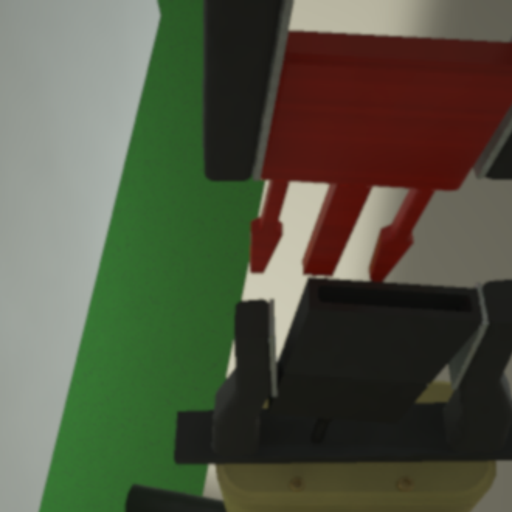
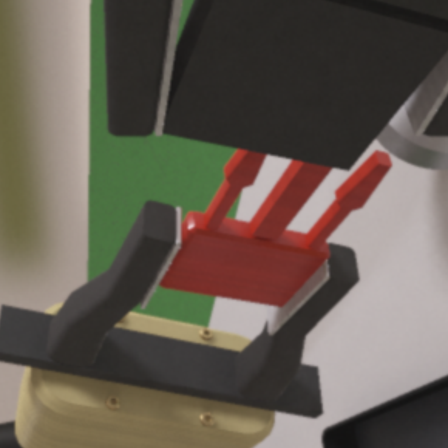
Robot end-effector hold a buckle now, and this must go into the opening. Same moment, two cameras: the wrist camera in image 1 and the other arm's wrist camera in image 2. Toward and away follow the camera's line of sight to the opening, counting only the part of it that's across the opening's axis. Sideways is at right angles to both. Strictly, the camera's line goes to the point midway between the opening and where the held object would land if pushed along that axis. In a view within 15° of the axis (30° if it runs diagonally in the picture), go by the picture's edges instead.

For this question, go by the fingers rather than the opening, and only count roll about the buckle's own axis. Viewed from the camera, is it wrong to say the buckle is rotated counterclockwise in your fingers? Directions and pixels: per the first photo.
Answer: Yes

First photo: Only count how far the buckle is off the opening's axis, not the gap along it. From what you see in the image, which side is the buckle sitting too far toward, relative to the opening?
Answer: The left

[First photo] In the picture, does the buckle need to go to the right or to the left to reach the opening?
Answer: It needs to go to the right.
